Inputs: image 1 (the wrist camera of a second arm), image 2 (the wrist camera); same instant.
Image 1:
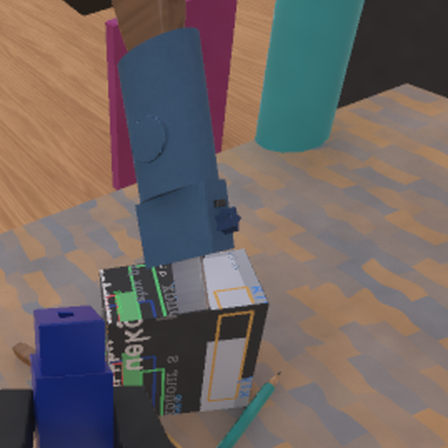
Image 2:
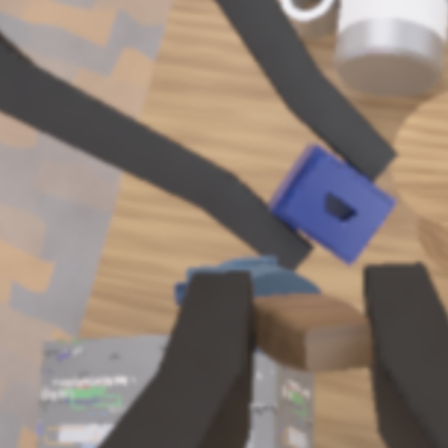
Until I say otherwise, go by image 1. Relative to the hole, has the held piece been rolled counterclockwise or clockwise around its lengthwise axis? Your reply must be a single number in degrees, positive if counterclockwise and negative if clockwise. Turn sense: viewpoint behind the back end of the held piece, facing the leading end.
37

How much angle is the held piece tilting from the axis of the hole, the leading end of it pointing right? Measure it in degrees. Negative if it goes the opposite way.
10

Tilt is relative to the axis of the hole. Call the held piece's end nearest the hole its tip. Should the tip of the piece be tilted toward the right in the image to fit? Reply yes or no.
no

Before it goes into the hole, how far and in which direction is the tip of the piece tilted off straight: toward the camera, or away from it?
8° toward the camera

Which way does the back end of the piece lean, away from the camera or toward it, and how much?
Away from the camera, 8 degrees.

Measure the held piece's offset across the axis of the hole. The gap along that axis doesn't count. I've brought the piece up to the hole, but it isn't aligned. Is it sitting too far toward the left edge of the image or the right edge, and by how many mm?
The right edge, 28.4 mm

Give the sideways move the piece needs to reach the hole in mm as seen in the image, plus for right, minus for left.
-28.4 mm

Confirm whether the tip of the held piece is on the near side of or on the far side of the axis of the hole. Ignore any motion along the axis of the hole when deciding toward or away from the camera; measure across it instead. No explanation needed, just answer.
near side
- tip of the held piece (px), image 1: [196, 310]
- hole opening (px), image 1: [66, 314]
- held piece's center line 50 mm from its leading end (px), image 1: [157, 51]
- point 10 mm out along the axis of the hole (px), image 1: [65, 270]
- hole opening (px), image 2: [338, 209]
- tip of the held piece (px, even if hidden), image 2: [217, 280]
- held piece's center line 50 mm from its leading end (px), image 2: [278, 314]
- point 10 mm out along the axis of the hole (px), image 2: [343, 212]
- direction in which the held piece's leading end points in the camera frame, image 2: [-0.23, -0.17, 0.96]
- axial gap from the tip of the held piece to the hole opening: 1.2 mm
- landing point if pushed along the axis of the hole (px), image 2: [218, 279]
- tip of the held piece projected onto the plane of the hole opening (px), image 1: [196, 315]

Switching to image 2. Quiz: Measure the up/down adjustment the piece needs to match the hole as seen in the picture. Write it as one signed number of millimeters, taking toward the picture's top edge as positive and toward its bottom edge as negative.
+14.7 mm
